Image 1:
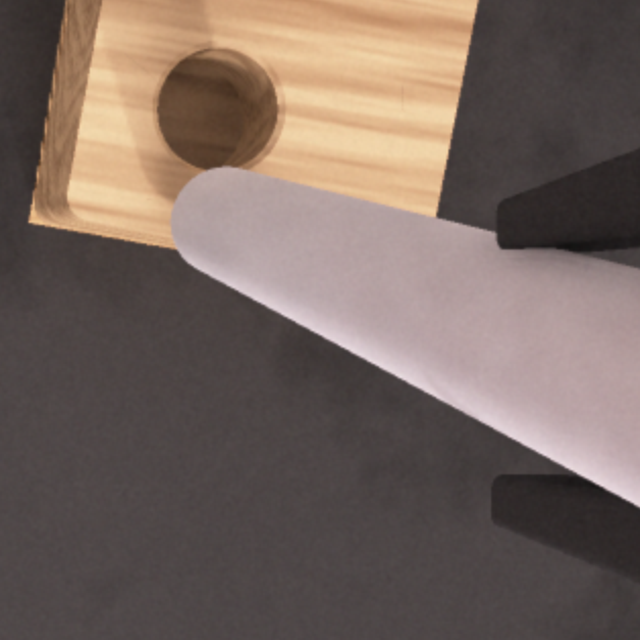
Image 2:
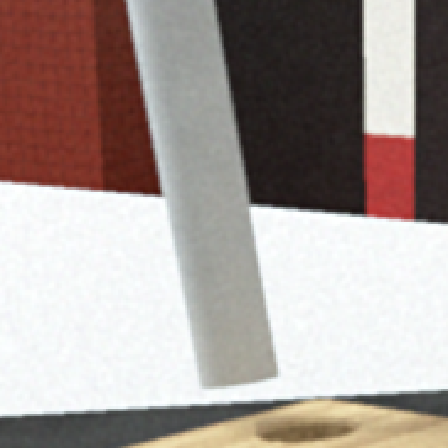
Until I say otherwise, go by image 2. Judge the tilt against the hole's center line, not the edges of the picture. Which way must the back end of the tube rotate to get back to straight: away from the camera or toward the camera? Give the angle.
Toward the camera, 5.1°

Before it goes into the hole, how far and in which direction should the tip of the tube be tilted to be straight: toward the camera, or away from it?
5.1° away from the camera

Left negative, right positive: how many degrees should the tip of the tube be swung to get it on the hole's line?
-4.7°

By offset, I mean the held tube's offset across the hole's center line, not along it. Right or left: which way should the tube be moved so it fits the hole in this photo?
right

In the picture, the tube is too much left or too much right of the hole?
Too much left

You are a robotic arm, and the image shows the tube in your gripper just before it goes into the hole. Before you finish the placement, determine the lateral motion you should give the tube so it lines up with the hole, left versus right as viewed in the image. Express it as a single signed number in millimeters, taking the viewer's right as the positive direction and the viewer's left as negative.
+10.3 mm

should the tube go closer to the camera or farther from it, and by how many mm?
closer to the camera, 10.2 mm

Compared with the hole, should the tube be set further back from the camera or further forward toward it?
Further forward

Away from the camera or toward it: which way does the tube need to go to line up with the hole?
toward
